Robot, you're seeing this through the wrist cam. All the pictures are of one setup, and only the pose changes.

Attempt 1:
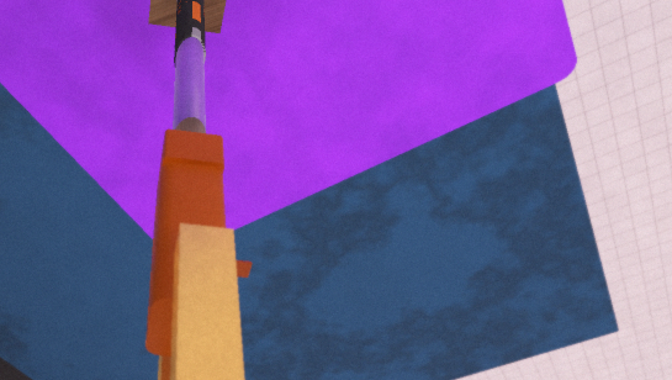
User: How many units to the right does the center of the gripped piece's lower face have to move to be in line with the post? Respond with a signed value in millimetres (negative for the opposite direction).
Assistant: 0.0
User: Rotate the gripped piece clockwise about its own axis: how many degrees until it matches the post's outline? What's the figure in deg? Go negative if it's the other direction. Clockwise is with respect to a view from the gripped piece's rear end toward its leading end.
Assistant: 0
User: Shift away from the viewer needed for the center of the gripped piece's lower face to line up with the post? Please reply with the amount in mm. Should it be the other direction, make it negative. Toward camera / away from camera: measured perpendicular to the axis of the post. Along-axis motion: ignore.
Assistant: 0.0

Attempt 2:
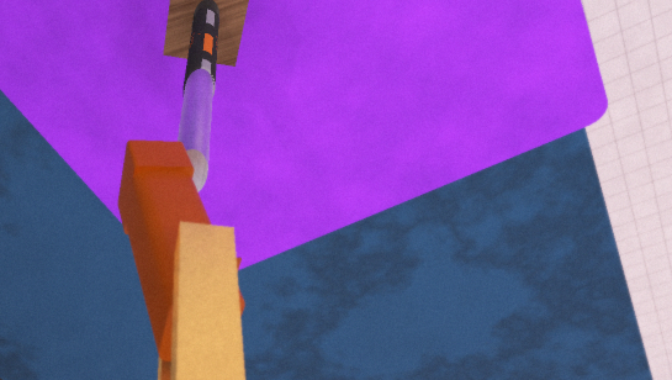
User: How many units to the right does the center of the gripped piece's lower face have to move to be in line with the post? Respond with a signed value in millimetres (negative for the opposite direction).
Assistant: 12.5
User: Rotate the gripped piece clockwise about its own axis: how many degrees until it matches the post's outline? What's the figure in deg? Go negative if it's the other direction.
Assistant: -3
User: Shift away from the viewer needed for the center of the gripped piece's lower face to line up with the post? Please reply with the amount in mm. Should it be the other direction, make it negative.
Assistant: 0.0

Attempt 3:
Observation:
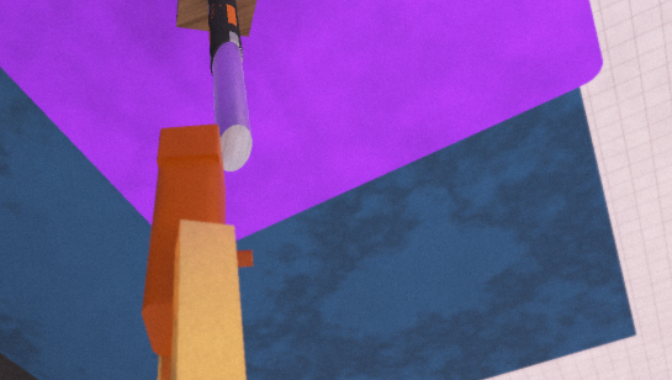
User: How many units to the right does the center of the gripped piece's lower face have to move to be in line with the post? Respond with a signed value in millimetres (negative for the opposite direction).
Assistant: 12.6
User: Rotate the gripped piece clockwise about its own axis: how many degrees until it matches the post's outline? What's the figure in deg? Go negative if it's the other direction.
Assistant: 15
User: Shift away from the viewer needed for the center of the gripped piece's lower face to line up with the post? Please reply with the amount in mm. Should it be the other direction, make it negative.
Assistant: 2.3

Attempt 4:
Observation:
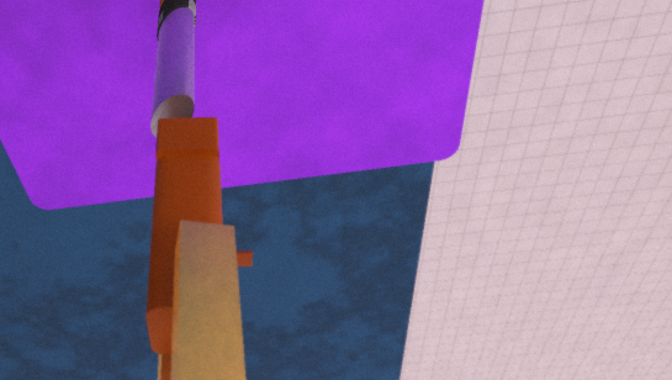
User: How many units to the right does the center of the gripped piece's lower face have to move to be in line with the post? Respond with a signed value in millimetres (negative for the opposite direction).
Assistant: -5.5
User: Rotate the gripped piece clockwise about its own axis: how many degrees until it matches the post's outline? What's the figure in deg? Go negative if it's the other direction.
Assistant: 34
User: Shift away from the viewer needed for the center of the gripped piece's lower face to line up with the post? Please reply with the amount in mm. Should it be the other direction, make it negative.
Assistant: -6.5

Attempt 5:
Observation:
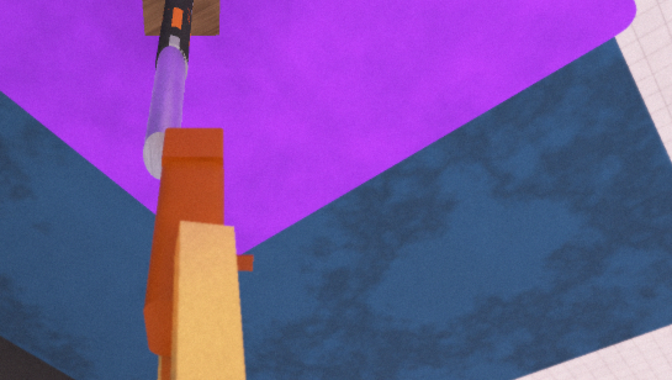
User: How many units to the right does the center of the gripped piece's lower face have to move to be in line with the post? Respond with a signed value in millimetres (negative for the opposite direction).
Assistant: -10.8
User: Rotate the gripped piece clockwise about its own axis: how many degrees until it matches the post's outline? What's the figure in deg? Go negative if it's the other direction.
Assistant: 1
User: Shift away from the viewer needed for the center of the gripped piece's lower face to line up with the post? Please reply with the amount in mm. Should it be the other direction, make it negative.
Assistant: 0.9
